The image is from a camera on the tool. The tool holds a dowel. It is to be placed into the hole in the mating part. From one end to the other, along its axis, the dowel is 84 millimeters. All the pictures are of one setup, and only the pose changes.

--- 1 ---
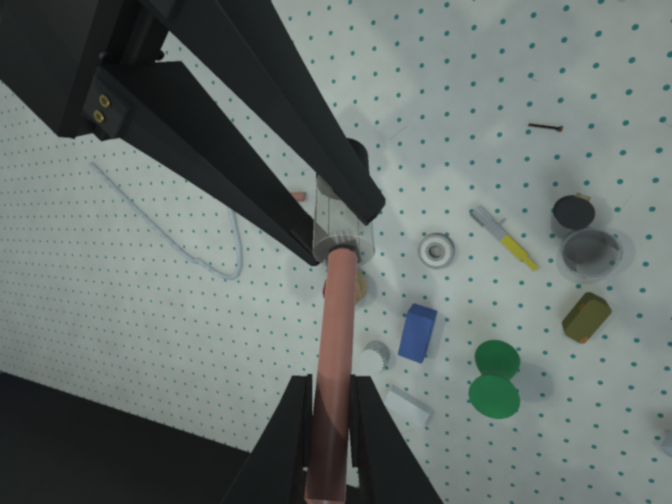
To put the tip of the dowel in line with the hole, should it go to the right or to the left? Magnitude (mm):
Right, 0.2 mm
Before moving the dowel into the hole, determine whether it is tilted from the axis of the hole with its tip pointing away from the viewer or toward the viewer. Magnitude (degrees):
0°
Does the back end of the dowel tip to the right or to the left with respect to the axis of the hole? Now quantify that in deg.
Left, 4°
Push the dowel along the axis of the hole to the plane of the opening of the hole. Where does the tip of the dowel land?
[343, 248]
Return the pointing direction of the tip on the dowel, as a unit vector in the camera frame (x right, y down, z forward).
[0.07, -0.83, 0.56]

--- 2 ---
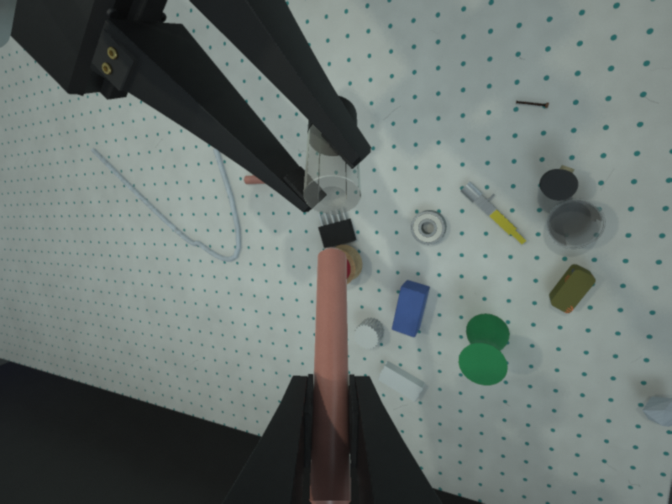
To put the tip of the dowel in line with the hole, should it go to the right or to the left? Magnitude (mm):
0.0 mm
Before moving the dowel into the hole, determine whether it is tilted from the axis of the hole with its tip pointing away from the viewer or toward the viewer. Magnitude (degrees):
0°
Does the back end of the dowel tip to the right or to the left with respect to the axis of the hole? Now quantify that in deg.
0°
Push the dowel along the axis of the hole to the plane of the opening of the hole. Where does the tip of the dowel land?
[332, 196]
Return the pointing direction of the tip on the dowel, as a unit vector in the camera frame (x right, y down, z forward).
[0.00, -0.83, 0.56]

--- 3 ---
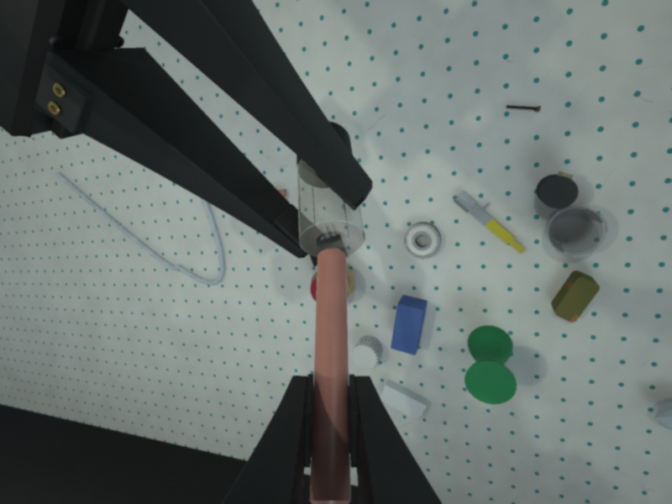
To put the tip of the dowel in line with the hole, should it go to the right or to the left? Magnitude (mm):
Right, 0.6 mm
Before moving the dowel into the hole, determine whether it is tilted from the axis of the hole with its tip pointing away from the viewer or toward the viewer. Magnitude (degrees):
0°
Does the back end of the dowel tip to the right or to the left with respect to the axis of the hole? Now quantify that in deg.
Left, 5°
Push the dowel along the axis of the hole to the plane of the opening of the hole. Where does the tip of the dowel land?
[331, 250]
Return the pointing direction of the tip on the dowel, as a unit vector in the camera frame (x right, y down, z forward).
[0.00, -0.83, 0.56]

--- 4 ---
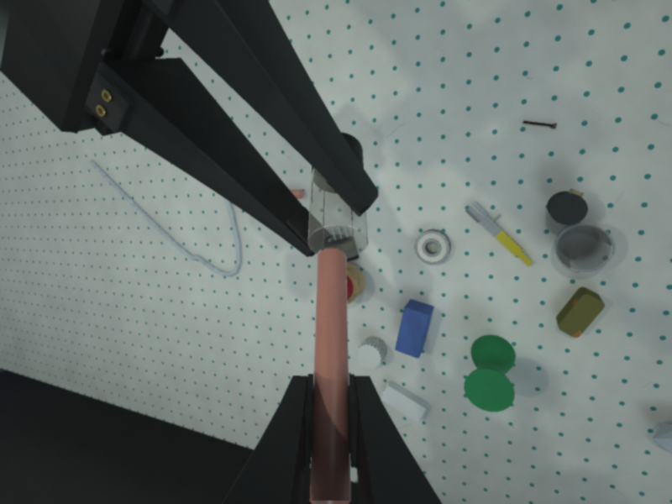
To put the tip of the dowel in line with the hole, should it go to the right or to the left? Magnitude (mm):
Right, 2.5 mm
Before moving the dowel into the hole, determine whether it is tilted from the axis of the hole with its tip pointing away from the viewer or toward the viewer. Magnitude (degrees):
0°
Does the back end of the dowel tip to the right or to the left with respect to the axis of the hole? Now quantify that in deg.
0°
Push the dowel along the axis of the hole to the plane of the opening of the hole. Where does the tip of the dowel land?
[332, 236]
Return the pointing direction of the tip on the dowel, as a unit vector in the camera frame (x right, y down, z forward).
[0.00, -0.83, 0.56]

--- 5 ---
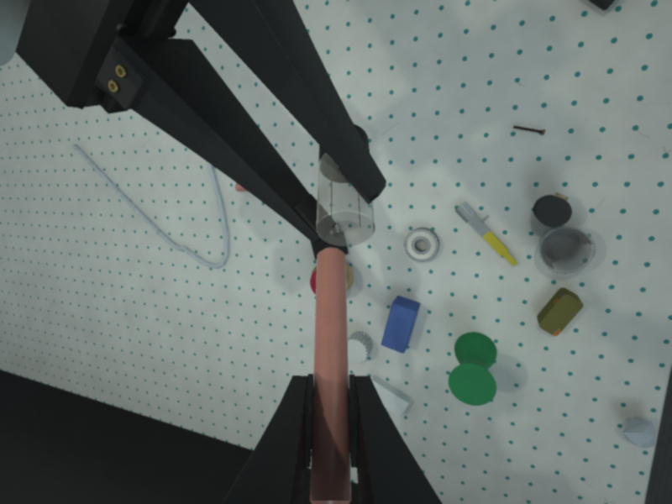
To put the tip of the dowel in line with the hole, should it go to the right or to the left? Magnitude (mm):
Right, 6.0 mm
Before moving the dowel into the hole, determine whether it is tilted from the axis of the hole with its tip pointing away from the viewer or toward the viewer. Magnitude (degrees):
0°
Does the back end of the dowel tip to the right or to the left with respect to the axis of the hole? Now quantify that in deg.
0°
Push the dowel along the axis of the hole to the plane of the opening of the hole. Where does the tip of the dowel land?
[331, 222]
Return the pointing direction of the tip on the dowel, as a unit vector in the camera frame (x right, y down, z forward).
[0.00, -0.83, 0.56]

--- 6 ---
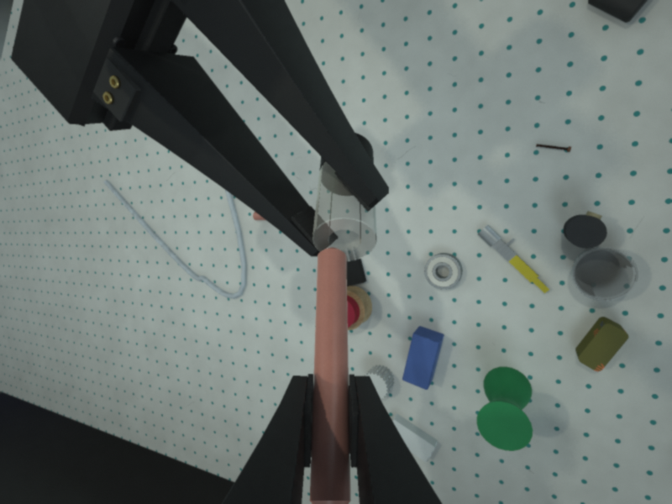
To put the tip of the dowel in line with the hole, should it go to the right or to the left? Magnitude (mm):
Right, 4.8 mm
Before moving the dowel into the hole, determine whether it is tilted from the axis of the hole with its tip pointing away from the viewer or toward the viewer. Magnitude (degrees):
Toward, 5°
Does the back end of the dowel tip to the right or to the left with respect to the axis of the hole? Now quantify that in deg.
Right, 2°
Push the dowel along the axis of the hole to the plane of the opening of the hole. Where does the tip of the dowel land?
[332, 246]
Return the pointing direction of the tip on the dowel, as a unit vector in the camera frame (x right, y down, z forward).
[0.00, -0.83, 0.56]

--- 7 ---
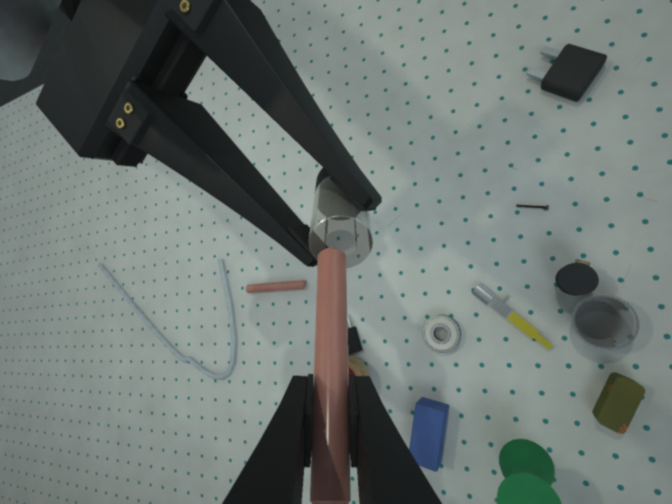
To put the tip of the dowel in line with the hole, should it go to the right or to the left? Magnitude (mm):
Right, 3.4 mm
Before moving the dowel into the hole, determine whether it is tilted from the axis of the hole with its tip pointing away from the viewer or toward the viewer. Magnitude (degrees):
Toward, 21°
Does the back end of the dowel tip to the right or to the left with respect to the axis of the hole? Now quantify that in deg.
Right, 1°
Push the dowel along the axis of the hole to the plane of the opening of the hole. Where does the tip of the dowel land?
[332, 250]
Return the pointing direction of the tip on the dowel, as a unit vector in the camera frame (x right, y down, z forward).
[0.00, -0.83, 0.56]

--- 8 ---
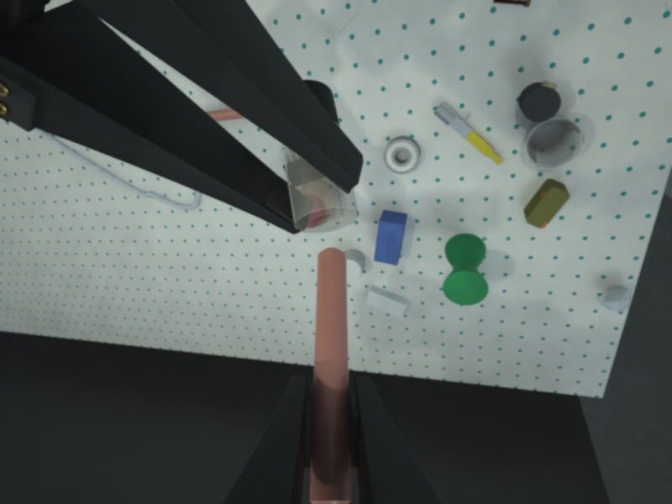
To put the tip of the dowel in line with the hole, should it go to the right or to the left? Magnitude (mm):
Right, 0.4 mm
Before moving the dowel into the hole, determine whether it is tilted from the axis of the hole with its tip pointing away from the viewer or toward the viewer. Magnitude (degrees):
Away, 18°
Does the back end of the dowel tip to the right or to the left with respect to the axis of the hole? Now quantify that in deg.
Left, 9°
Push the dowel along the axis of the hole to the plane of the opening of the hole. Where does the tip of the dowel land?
[327, 226]
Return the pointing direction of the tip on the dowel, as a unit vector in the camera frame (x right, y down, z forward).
[0.00, -0.83, 0.56]
